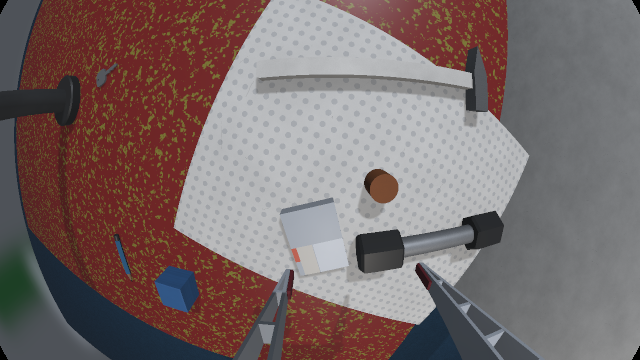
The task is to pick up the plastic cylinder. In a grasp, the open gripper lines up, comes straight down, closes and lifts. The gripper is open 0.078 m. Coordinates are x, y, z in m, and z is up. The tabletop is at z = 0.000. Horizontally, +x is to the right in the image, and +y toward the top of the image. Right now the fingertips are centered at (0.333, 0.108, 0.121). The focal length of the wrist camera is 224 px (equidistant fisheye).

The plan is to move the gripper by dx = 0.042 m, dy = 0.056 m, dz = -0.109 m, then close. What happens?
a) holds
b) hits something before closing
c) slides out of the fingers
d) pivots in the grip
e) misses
e

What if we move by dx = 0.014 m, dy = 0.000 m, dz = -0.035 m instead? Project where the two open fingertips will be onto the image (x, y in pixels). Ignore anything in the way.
(316, 245) and (414, 240)

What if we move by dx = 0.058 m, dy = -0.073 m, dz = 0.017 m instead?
(375, 354) and (462, 334)
